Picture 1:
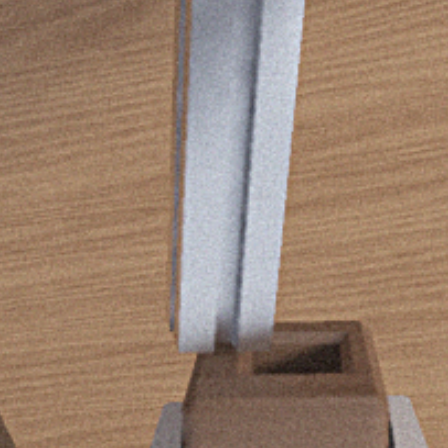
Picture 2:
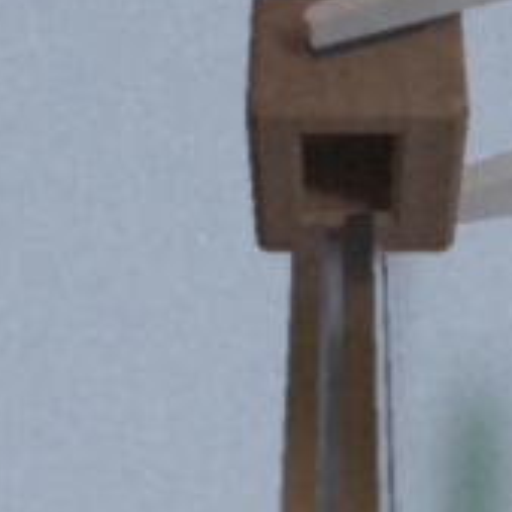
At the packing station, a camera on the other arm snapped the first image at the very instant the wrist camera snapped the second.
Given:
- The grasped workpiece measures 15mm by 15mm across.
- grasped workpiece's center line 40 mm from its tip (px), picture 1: (232, 78)

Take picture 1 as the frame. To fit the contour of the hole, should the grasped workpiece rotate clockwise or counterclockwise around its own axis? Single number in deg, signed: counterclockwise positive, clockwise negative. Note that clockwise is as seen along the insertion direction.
-16.3

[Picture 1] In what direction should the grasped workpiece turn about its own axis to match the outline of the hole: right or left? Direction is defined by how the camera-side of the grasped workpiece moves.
left
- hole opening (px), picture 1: (295, 351)
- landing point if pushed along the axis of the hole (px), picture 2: (344, 243)

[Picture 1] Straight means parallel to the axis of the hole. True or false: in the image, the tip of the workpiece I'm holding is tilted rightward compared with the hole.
False

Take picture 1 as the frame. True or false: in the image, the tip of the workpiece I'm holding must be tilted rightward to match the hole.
True
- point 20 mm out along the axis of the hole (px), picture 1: (293, 234)
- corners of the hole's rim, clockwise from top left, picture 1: (251, 335), (339, 334), (344, 369), (246, 370)
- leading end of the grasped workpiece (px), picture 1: (216, 335)
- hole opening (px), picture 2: (347, 181)

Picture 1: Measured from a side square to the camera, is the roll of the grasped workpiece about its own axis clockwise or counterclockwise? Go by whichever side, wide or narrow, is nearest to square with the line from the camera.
counterclockwise
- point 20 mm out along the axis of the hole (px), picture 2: (347, 264)
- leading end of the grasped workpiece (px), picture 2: (344, 254)
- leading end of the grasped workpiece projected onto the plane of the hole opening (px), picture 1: (217, 351)
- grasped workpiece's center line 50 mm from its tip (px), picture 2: (343, 451)

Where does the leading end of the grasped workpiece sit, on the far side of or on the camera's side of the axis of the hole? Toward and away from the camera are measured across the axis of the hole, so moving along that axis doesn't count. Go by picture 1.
far side
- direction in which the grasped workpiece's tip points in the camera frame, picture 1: [-0.10, 0.89, 0.45]
